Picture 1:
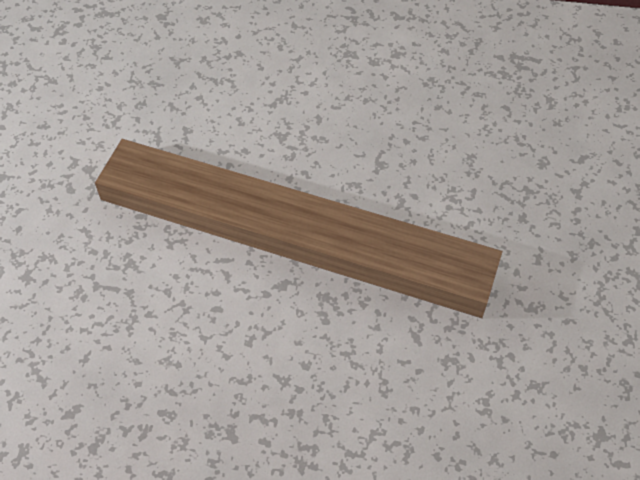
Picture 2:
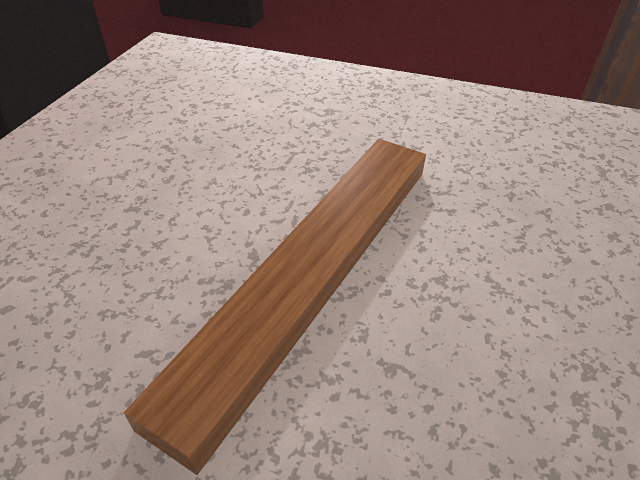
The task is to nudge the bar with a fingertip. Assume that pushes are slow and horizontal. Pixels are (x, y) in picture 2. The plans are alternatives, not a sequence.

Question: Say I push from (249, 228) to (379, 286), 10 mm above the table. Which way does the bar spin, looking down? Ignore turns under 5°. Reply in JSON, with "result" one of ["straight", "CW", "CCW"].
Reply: {"result": "CW"}

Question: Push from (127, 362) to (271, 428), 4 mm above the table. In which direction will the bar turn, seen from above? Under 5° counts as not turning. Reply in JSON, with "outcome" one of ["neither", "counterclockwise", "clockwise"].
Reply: {"outcome": "counterclockwise"}

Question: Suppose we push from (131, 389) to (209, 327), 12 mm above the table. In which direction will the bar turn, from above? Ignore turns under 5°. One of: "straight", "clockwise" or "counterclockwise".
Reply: straight

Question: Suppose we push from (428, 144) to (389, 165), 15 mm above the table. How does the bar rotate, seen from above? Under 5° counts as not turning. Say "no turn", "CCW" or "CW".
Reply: no turn

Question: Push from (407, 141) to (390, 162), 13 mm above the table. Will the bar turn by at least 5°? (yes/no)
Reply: no

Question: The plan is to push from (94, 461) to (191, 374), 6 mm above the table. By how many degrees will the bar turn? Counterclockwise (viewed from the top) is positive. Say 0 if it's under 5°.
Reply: 0
